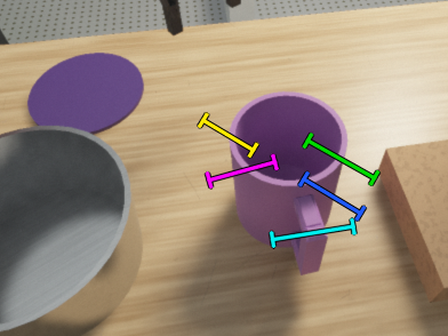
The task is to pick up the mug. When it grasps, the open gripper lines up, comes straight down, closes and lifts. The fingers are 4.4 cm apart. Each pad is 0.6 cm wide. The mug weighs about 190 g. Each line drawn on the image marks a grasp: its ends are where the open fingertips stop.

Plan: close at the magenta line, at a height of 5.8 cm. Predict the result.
It's held firmly, and lifts cleanly.
